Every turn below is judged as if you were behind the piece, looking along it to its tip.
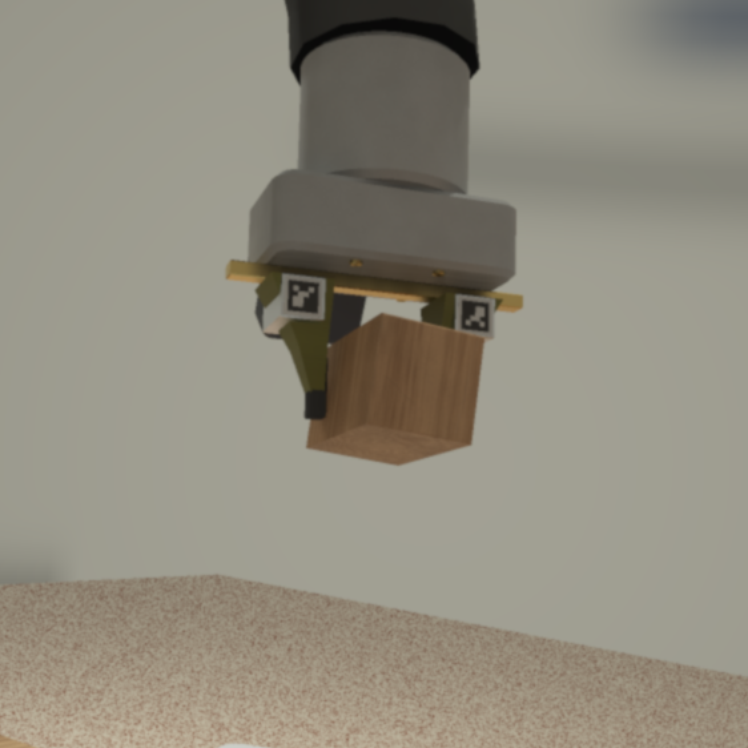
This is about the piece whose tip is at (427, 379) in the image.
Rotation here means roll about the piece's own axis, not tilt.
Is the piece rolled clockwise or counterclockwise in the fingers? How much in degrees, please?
7° counterclockwise
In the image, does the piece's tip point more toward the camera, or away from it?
toward
